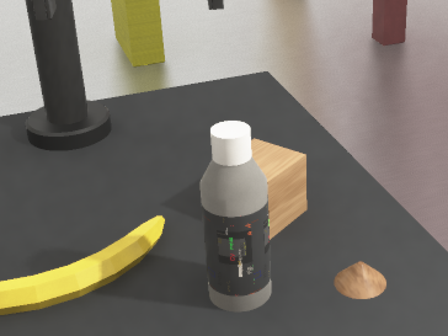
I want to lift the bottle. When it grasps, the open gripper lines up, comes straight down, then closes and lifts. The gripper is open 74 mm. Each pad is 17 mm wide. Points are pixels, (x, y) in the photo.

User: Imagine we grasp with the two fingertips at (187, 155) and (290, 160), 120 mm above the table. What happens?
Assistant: It's held firmly, and lifts cleanly.
